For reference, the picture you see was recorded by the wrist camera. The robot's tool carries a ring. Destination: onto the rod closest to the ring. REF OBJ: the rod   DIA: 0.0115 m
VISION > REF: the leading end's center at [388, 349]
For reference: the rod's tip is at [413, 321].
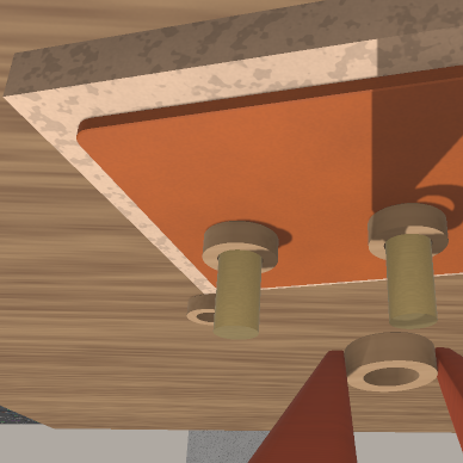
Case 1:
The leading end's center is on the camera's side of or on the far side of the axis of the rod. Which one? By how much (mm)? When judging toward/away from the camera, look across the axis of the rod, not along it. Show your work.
Leading end at [388, 349], rod at [413, 321]
Gap along the axis ≈ 8.7 mm
Pushed straight on, it lands at [387, 312]
Its miss has a component of 10.0 px towards the camera
Scale that way ≈ 1.42 px/mm
Offset = 10.0 / 1.42 = 7.0 mm
Answer: camera's side, 7.0 mm
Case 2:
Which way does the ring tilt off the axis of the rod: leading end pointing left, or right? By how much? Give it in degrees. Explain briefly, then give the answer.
Leading end at [388, 349]
10 mm back along its center line: [392, 392]
If it were straight, that would be at [391, 394]
The difference has a component of 1.6 px right
At about 4.67 px/mm, that's 1.6 / 4.67 = 0.3 mm
Its tail end leans asin(0.3 / 10) = 2° that way, so its leading end points left
Answer: left, 2°
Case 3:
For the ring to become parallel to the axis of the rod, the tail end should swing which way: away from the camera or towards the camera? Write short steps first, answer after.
Leading end at [388, 349]
10 mm back along its center line: [392, 392]
If it were straight, that would be at [391, 394]
The difference has a component of 1.0 px towards the camera
At about 0.99 px/mm, that's 1.0 / 0.99 = 1.0 mm
Its tail end leans asin(1.0 / 10) = 6° that way, so its leading end points away from the camera
Answer: away
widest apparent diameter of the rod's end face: 48 px
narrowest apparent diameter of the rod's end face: 16 px
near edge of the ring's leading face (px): [386, 331]
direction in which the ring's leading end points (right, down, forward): [-0.02, -0.88, 0.48]
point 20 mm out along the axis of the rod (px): [418, 405]
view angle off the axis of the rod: 71°
